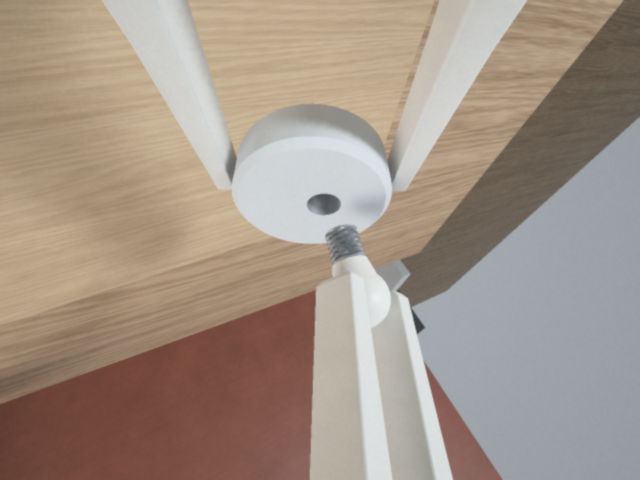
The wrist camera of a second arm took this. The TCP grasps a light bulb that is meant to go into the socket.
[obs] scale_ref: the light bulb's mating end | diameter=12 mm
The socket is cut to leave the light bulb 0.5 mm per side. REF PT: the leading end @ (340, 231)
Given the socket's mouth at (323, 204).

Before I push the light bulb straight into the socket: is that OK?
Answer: Not yet. Swing the light bulb's tail end 13 degrees to the left and 10 degrees toward the viewer, pivoting on its leading end. Shift the light bulb 0.0057 m to the left. Then slide it straight in.
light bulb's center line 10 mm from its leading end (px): (348, 257)
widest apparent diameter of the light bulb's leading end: 32 px
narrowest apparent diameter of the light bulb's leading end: 12 px
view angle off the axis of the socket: 51 degrees
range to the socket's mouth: 11.5 cm
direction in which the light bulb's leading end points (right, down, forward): [-0.23, -0.90, 0.38]
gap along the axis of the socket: 0.0120 m
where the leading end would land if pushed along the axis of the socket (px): (339, 204)
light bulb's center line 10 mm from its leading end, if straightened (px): (341, 256)
